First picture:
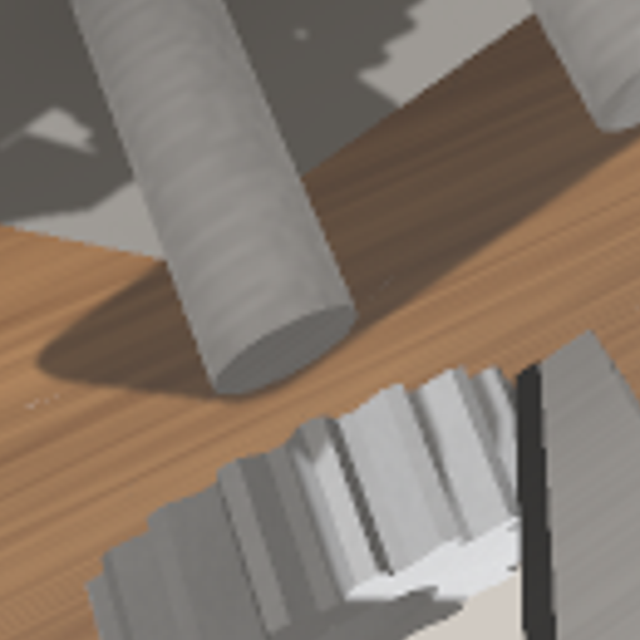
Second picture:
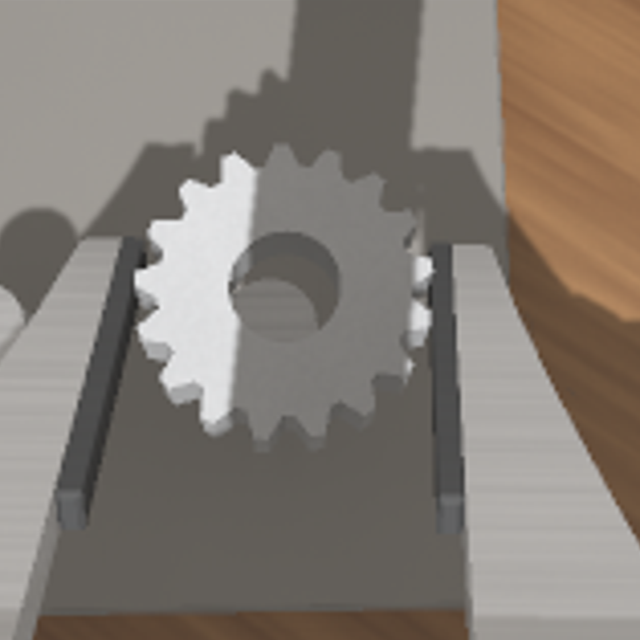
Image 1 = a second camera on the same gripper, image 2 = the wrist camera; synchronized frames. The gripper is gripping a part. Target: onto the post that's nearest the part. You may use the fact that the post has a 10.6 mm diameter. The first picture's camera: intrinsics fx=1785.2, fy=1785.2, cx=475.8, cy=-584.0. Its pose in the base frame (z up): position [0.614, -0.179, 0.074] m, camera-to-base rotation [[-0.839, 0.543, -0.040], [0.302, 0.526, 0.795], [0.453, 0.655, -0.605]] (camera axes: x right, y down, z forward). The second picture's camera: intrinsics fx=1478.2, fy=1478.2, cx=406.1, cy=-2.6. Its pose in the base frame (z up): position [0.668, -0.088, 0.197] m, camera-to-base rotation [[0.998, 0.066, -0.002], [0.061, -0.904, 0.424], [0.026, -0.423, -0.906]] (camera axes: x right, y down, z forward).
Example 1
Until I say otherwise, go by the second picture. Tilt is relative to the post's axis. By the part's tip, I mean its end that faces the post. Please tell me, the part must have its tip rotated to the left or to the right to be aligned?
To the right.

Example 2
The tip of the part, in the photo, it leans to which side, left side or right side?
left

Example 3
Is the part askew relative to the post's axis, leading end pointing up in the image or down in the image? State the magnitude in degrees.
0°

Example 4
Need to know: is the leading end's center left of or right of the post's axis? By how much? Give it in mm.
right, 2.2 mm

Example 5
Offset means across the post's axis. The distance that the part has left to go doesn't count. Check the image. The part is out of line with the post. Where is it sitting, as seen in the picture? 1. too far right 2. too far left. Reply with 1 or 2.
1
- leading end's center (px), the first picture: [306, 483]
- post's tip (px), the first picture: [286, 350]
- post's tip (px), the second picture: [268, 327]
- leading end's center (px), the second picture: [285, 307]
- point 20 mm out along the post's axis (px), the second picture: [256, 281]
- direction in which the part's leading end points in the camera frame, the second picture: [-0.07, 0.42, 0.90]
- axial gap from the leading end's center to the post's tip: 7.7 mm
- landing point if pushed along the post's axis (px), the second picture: [288, 323]
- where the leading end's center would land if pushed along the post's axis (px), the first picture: [262, 369]

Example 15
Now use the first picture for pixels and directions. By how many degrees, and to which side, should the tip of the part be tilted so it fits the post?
2° to the left
